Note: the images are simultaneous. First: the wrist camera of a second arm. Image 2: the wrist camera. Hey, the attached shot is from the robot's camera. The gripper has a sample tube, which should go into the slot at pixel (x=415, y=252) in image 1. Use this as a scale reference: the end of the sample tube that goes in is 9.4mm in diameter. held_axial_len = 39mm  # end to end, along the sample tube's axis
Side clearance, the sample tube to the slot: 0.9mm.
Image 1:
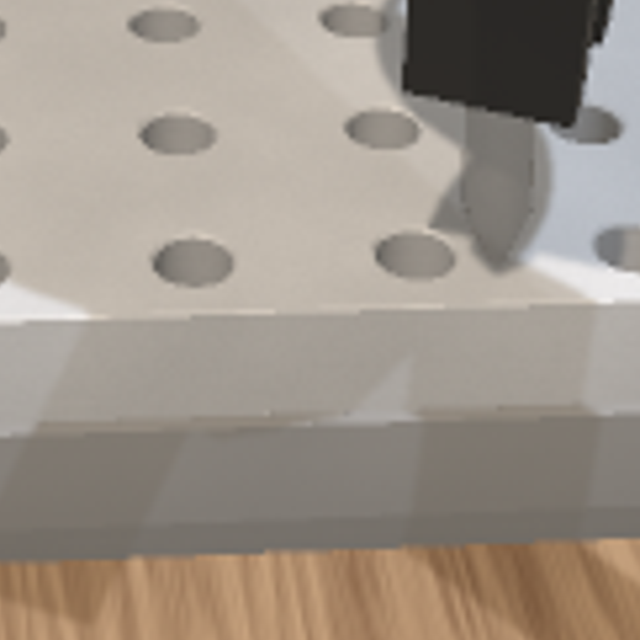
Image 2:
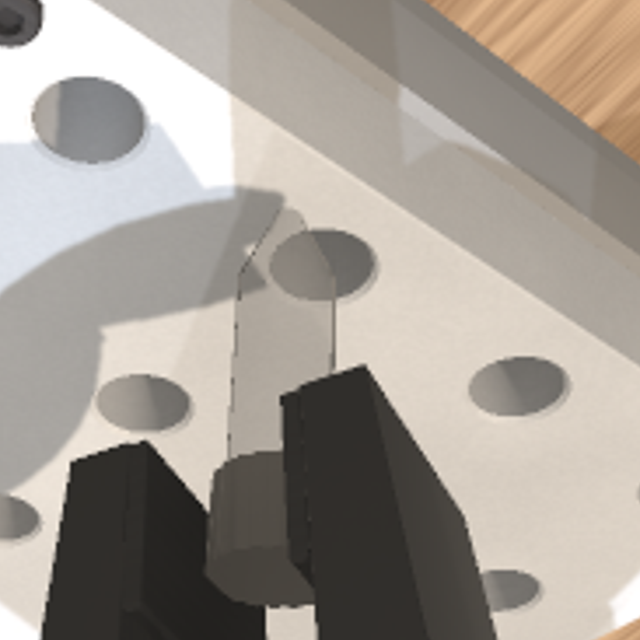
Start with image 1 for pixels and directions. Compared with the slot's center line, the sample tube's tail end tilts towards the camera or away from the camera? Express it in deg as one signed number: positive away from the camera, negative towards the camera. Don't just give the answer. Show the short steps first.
Tip at (495, 259)
20 mm back along its center line: (499, 130)
If it were straight, that would be at (508, 139)
The difference has a component of 9.5 px away from the camera
At about 4.18 px/mm, that's 9.5 / 4.18 = 2.3 mm
Its tail end leans asin(2.3 / 20) = 7° that way, so its tip points towards the camera
Final answer: 7
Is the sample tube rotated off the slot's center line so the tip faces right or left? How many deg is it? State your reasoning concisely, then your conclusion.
Tip at (495, 259)
20 mm back along its center line: (499, 130)
If it were straight, that would be at (508, 139)
The difference has a component of 9.6 px left
At about 7.52 px/mm, that's 9.6 / 7.52 = 1.3 mm
Its tail end leans asin(1.3 / 20) = 4° that way, so its tip points right
Final answer: Right, 4 deg
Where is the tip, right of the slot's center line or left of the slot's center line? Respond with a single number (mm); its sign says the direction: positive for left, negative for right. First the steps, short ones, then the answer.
Tip at (495, 259), slot at (415, 252)
Gap along the axis ≈ 2.7 mm
Pushed straight in, it lands at (493, 275)
Its miss has a component of 79.9 px right
Scale that way ≈ 7.2 px/mm
Offset = 79.9 / 7.2 = 11.1 mm
Final answer: -11.1
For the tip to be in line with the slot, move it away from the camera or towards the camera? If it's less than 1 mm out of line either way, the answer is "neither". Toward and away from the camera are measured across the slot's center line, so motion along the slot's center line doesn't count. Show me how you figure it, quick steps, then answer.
Image 1: tip at (495, 259), slot at (415, 252)
Image 2: tip at (288, 214), slot at (321, 269)
Let g be the gap along the axis, d the offset away from image 1's camera, and s the offset to the right in image 1
s ≈ 11.1 mm
In image 1 it looks 0.1 mm out along the axis: 0.8 g + 0.6 d - 0.01 s = 0.1
In image 2 it looks -2.9 mm across the axis (right is positive): -0.86 d - 0.51 s = -2.9
Solving: g = 2.7 mm, d = -3.2 mm
Final answer: Away
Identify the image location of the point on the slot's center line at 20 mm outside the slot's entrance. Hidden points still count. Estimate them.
(426, 134)
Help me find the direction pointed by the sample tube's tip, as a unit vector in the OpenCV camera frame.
[0.02, 0.91, 0.42]
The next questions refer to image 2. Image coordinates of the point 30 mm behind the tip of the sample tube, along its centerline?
(279, 481)
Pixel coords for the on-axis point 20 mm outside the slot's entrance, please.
(331, 419)
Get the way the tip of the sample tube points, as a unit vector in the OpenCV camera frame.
[0.07, -0.75, 0.66]
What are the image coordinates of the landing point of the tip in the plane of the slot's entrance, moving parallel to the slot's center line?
(288, 196)
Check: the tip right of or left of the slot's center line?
Left
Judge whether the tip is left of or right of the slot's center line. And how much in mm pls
Left, 3.1 mm
